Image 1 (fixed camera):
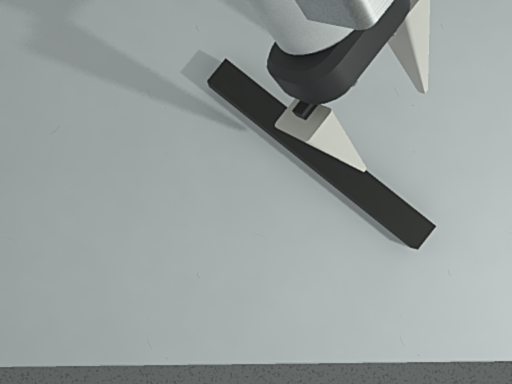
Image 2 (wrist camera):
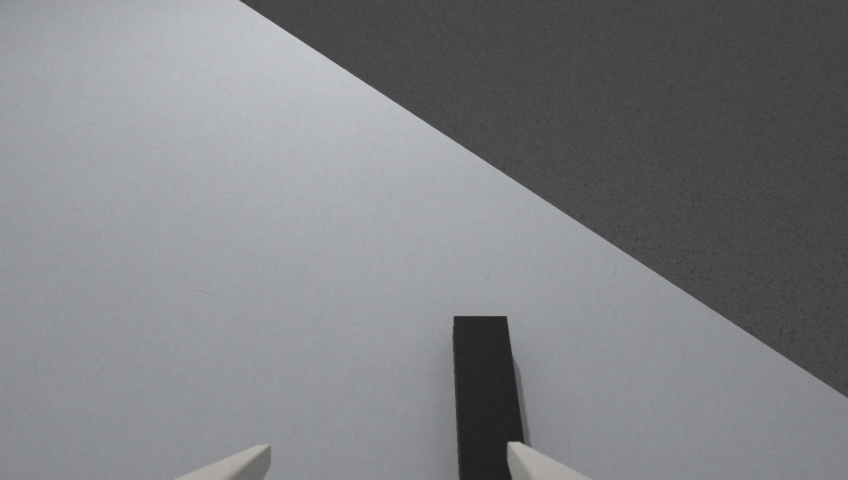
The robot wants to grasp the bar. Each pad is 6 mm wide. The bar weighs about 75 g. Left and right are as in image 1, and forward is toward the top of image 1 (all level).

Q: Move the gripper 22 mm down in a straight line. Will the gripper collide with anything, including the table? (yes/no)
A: no
